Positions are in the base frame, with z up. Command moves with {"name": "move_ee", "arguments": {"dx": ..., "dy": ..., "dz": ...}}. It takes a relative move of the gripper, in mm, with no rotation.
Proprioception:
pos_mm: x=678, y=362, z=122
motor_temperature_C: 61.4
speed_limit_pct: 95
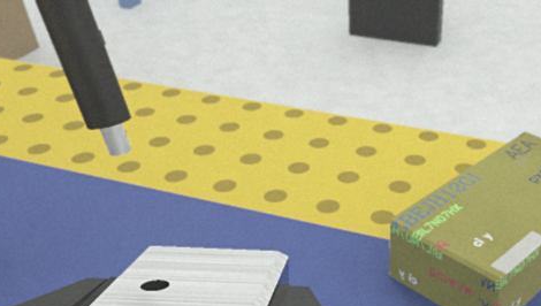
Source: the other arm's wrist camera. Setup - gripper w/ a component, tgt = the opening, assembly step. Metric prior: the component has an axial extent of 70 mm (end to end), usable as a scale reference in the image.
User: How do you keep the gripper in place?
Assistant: {"name": "move_ee", "arguments": {"dx": 0, "dy": 0, "dz": 0}}
